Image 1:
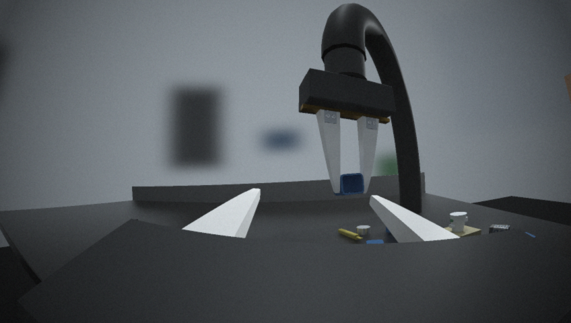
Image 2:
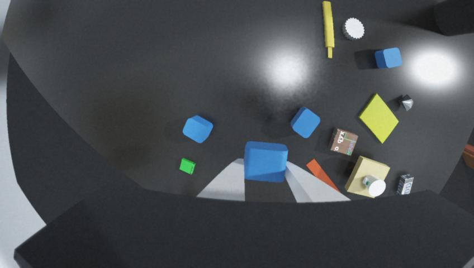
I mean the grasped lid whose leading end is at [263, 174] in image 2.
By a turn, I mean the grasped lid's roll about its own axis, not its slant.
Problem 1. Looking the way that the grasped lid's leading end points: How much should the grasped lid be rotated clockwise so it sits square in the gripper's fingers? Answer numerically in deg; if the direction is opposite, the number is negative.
-6.5
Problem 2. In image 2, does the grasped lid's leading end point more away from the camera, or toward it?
away
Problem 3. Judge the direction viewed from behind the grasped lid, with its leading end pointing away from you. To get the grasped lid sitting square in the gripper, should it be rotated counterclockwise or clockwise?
counterclockwise
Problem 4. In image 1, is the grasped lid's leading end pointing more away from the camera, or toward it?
toward
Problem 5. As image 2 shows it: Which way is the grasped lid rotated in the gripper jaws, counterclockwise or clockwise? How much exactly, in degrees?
6.5 degrees clockwise
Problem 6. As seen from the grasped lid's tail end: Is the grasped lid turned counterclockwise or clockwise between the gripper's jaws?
clockwise
